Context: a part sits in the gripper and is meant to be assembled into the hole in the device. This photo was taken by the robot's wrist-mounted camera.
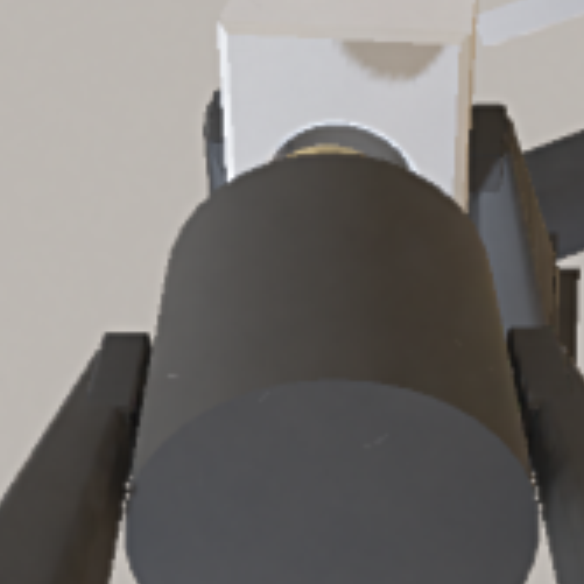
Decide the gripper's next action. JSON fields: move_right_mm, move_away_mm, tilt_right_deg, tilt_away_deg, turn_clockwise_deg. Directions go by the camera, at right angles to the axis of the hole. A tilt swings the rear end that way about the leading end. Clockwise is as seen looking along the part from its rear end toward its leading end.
{"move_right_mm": 1.7, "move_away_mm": 5.3, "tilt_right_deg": -9, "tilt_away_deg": 1, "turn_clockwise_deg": 0}
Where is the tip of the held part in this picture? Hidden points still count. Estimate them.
(327, 203)
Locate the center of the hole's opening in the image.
(340, 196)
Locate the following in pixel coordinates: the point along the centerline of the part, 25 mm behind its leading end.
(328, 300)
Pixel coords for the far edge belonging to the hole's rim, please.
(322, 258)
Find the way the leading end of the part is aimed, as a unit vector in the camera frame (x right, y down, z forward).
[-0.01, -0.54, 0.84]
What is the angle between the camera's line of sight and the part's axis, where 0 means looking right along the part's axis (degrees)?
32
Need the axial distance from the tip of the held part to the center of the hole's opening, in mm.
11.9
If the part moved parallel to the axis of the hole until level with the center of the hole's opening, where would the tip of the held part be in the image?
(338, 165)
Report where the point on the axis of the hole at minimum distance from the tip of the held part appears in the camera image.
(329, 234)
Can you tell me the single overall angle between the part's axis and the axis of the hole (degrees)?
9
